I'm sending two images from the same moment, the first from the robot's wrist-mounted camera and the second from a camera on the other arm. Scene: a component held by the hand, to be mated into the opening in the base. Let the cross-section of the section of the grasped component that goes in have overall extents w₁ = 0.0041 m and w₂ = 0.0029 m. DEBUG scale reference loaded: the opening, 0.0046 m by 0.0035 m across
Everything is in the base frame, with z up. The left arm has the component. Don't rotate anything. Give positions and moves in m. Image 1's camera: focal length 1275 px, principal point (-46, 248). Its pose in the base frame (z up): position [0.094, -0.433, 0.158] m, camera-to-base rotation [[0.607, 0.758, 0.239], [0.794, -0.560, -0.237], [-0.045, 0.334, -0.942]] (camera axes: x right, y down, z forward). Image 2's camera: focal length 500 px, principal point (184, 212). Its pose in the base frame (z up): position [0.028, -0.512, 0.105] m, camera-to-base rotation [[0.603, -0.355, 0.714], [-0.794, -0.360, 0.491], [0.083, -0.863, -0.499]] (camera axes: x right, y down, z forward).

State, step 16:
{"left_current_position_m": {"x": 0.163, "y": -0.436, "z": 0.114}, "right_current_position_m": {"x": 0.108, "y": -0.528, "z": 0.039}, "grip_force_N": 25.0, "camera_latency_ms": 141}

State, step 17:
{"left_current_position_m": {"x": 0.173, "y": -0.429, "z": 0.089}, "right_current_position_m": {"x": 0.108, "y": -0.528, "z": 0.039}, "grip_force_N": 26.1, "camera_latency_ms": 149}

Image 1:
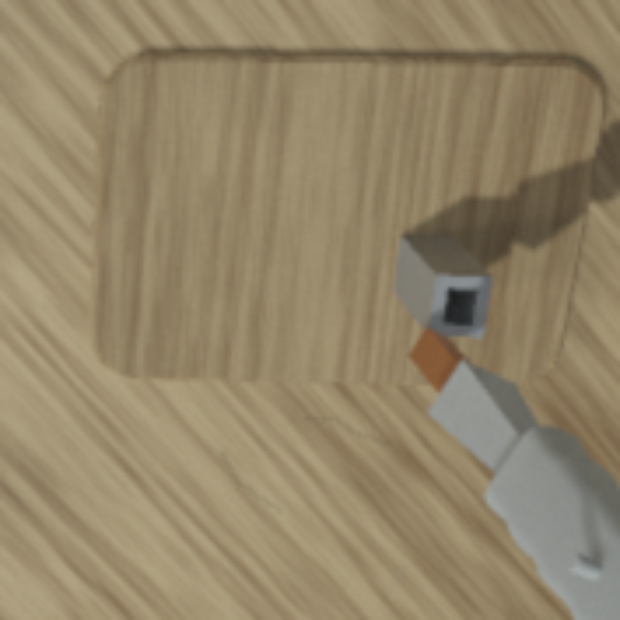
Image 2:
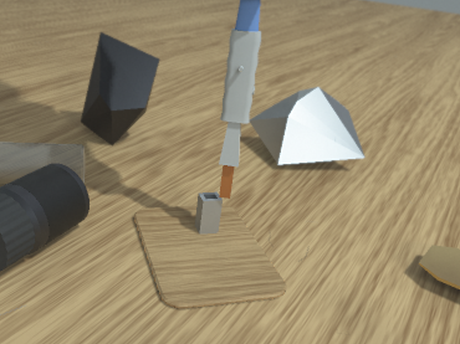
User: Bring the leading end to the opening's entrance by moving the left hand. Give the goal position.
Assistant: {"x": 0.172, "y": -0.423, "z": 0.087}
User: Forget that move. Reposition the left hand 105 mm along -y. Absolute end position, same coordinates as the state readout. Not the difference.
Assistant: {"x": 0.173, "y": -0.534, "z": 0.089}
